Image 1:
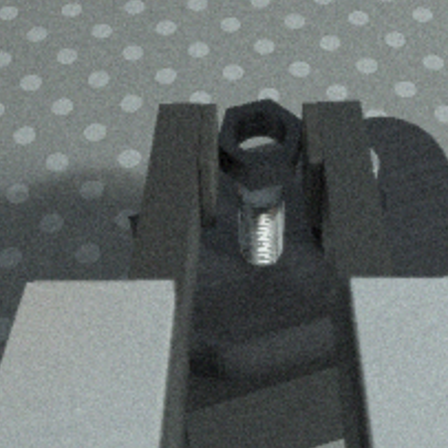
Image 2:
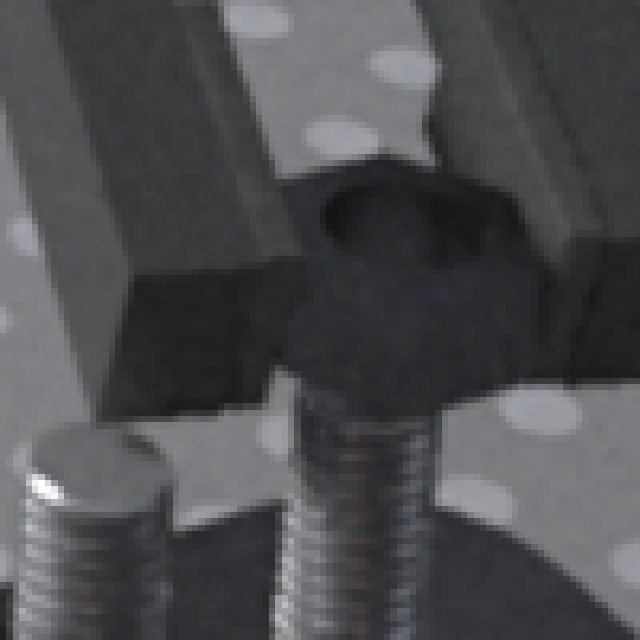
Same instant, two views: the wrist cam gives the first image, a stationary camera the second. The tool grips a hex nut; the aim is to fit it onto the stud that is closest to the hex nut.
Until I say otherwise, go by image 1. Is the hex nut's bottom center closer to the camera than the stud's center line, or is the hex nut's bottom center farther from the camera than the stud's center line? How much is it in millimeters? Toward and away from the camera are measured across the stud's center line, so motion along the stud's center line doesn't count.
2.9 mm farther

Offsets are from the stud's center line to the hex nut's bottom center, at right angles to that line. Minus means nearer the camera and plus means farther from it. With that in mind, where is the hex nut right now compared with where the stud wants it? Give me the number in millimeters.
+2.9 mm

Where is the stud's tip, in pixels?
(260, 186)

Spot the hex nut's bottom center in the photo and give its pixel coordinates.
(260, 157)

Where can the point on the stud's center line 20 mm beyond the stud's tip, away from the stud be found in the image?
(259, 110)

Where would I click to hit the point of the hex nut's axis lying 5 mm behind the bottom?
(260, 138)

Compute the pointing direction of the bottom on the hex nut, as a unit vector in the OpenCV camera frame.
[0.02, 0.59, 0.81]

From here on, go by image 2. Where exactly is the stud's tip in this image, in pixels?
(369, 381)

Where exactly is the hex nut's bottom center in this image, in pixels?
(394, 341)

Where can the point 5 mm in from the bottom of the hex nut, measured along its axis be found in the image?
(401, 257)

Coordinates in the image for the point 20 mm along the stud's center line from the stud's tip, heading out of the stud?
(395, 44)

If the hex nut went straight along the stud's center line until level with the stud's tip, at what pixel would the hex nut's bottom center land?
(389, 413)

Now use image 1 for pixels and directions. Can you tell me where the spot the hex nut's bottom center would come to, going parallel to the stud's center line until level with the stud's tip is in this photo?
(260, 172)
